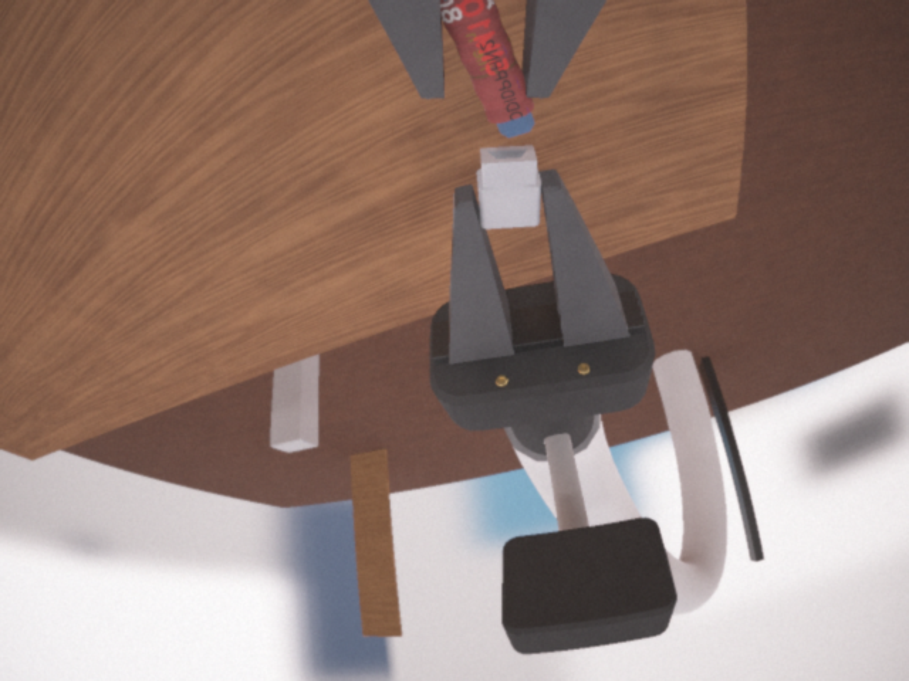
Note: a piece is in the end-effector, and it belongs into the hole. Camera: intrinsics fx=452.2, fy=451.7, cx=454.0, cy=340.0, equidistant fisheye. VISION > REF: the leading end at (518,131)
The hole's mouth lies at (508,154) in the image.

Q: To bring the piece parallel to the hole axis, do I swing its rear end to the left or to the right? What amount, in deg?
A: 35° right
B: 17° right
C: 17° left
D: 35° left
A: B
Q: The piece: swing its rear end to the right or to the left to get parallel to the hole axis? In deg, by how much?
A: right, 17°
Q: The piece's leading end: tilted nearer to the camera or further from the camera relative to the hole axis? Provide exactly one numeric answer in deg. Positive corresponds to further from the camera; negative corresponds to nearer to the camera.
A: 2
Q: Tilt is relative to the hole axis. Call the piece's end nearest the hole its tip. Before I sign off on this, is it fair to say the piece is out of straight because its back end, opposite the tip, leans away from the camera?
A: No
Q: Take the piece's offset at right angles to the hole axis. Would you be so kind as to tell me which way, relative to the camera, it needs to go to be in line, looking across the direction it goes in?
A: Away from the camera
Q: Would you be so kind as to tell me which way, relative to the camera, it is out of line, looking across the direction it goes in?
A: Toward the camera
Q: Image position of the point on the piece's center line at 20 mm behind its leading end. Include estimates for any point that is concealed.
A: (493,69)
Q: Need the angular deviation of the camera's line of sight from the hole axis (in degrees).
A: 56°
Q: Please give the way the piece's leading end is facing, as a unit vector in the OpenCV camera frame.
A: [0.38, 0.49, 0.78]
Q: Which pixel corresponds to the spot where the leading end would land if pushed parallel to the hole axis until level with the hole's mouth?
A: (518,158)
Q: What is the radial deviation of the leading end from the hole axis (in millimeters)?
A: 3.7 mm
